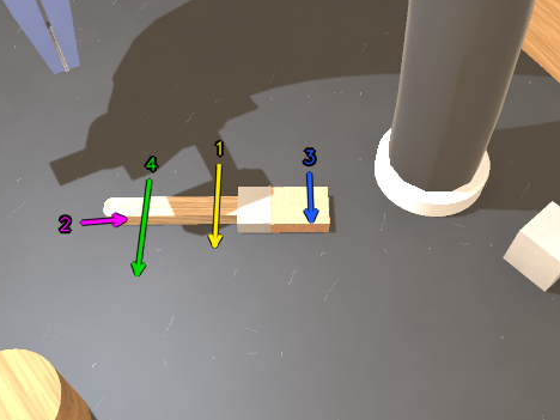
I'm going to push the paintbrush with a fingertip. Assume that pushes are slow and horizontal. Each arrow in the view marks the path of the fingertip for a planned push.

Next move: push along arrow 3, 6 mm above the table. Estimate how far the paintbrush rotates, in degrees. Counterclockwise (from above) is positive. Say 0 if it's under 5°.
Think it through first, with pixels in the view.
The push goes from [309, 173] to [311, 220].
In the view, it goes mostly down.
The center of mass is at [233, 209].
The push's line passes right of the center of mass.
Pushing down, right of the center of mass, turns it clockwise.
Answer: -20
